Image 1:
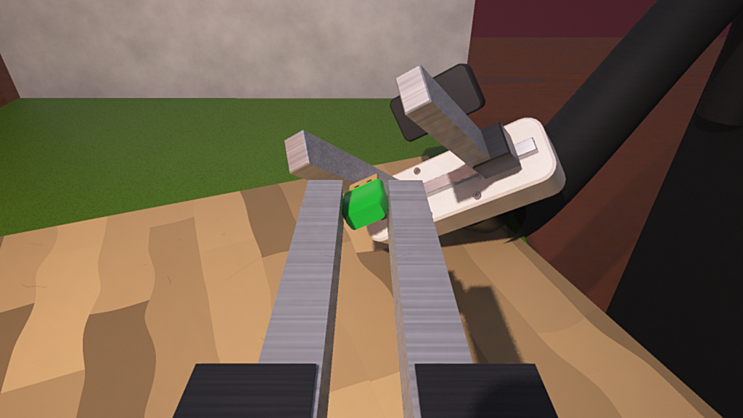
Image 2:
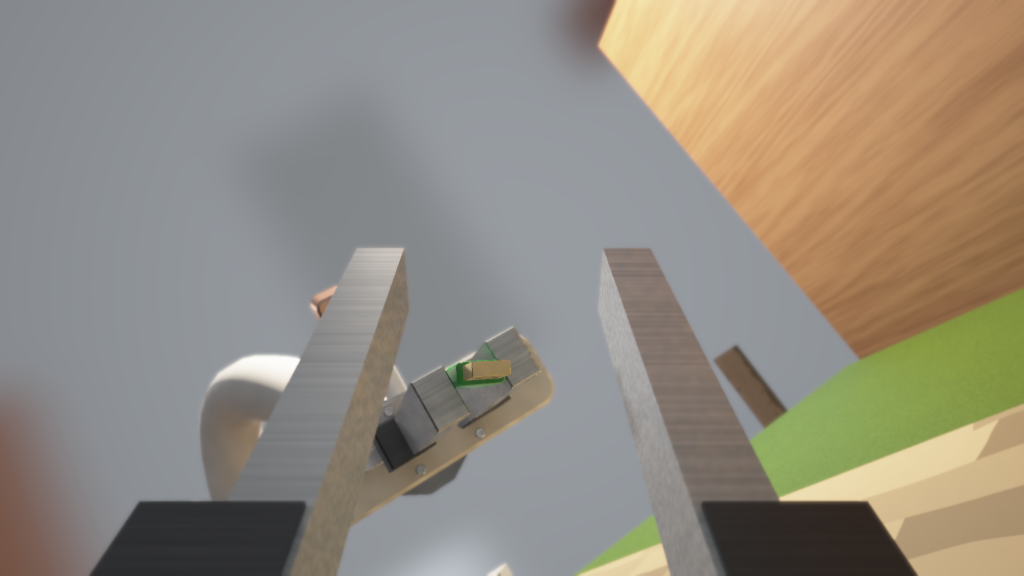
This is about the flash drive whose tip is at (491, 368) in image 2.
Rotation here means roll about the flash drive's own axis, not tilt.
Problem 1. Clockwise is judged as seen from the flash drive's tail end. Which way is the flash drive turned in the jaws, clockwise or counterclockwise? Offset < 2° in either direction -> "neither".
counterclockwise
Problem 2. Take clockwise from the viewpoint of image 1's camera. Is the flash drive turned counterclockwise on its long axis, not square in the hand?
yes
